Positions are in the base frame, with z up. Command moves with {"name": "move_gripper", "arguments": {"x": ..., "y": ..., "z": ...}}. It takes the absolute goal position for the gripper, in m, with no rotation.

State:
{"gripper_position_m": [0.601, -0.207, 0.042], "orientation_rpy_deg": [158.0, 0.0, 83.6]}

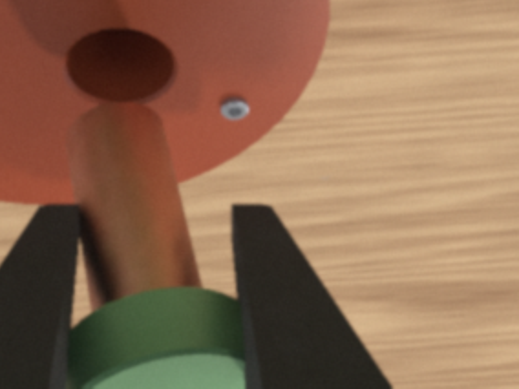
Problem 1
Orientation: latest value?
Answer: [158.0, 0.0, 83.6]
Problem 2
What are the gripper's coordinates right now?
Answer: [0.601, -0.207, 0.042]
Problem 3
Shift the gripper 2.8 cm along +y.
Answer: {"name": "move_gripper", "arguments": {"x": 0.601, "y": -0.179, "z": 0.042}}
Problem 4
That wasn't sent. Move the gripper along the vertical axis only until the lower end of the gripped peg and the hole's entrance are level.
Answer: {"name": "move_gripper", "arguments": {"x": 0.601, "y": -0.207, "z": 0.032}}
